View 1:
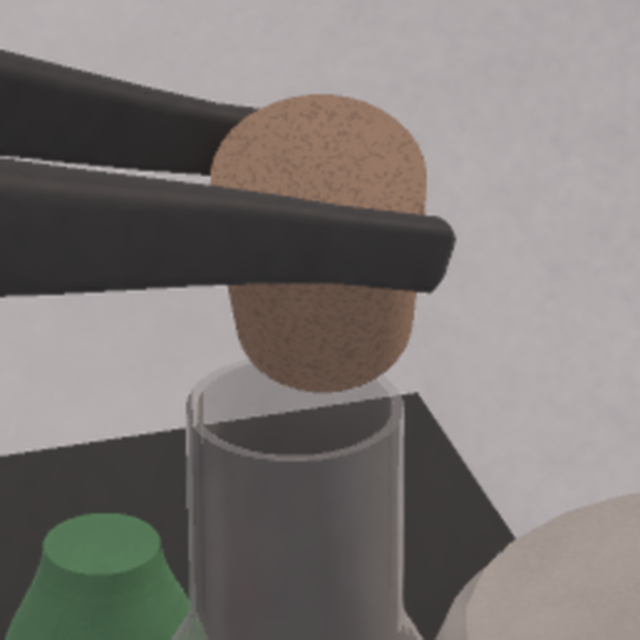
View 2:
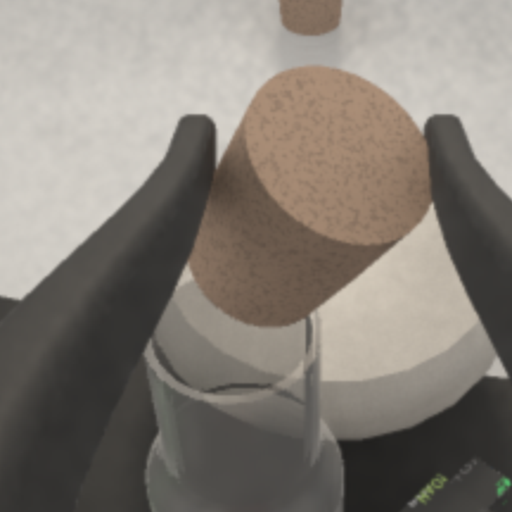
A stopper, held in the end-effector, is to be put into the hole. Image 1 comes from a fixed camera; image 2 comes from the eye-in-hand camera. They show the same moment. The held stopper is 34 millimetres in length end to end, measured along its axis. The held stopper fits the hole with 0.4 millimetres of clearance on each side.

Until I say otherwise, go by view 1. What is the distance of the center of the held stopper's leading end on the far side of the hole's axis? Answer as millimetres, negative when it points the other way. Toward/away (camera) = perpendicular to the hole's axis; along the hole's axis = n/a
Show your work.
View 1: lower end at (324,318), hole at (294,405)
View 2: lower end at (258,257), hole at (231,329)
Let g be the gap along the axis, d the offset away from view 1's camera, and s the offset to the right in view 1
s ≈ 4.5 mm
In view 1 it looks 12.7 mm out along the axis: 0.87 g + 0.49 d = 12.7
In view 2 it looks 5.7 mm across the axis (right is positive): -0.82 d + 0.57 s = 5.7
Solving: g = 16.8 mm, d = -3.8 mm
So: -3.8

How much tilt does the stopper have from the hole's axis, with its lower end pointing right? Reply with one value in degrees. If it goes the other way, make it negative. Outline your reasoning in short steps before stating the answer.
Lower end at (324,318)
30 mm back along its center line: (319,197)
If it were straight, that would be at (323,133)
The difference has a component of 5.0 px left
At about 7.08 px/mm, that's 5.0 / 7.08 = 0.7 mm
Its back end leans asin(0.7 / 30) = 1° that way, so its lower end points right
So: 1

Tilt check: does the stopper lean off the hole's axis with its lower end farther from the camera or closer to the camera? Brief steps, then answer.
If it were straight, the stopper would be seen about 62° from end-on
It's seen about 34° from end-on
Its back end leans 62 - 34 = 28° closer to the camera, so its lower end points farther from the camera
So: farther
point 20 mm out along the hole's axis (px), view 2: (224,252)
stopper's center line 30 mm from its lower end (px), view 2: (331,165)
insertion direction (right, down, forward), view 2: [-0.01, 0.77, 0.64]
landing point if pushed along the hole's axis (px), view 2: (262,321)
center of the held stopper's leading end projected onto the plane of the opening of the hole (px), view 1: (324,418)

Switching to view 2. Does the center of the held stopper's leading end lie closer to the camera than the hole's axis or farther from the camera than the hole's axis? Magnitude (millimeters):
farther, 1.6 mm

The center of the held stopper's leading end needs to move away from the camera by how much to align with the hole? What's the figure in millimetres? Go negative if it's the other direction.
-1.6
